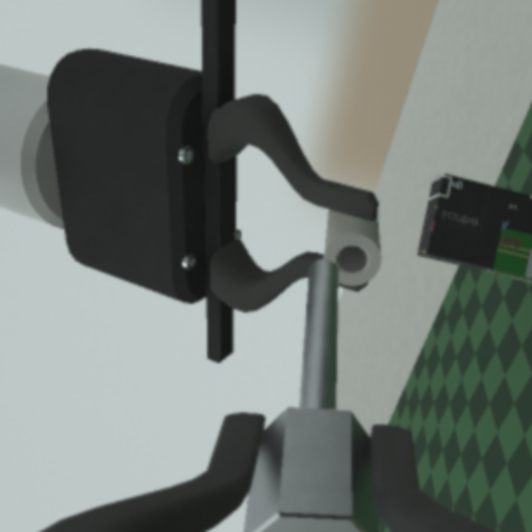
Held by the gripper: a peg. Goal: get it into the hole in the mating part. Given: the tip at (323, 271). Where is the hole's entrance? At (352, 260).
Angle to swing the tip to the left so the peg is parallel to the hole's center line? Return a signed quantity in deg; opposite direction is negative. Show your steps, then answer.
Tip at (323, 271)
50 mm back along its center line: (316, 437)
If it were straight, that would be at (312, 396)
The difference has a component of 5.3 px to the right
At about 5.38 px/mm, that's 5.3 / 5.38 = 1.0 mm
Its rear end leans asin(1.0 / 50) = 1° that way, so its tip points to the left
Final answer: -1
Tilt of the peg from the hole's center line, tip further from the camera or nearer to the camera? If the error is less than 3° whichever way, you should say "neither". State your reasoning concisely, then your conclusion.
If it were straight, the peg would be seen about 27° from end-on
It's seen about 40° from end-on
Its rear end leans 40 - 27 = 13° further from the camera, so its tip points nearer to the camera
Final answer: Nearer
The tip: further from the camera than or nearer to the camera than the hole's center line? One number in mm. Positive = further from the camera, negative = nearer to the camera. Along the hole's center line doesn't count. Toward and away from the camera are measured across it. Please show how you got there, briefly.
Tip at (323, 271), hole at (352, 260)
Gap along the axis ≈ 14.6 mm
Pushed straight in, it lands at (326, 246)
Its miss has a component of 12.6 px nearer to the camera
Scale that way ≈ 3.38 px/mm
Offset = 12.6 / 3.38 = 3.7 mm
Final answer: -3.7
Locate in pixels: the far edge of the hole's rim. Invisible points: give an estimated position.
(351, 273)
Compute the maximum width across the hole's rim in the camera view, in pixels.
30
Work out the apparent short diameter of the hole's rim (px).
27
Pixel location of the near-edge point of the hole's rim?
(353, 246)
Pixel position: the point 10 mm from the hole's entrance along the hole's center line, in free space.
(352, 277)
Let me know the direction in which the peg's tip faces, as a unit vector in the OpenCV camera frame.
[0.00, -0.68, 0.73]
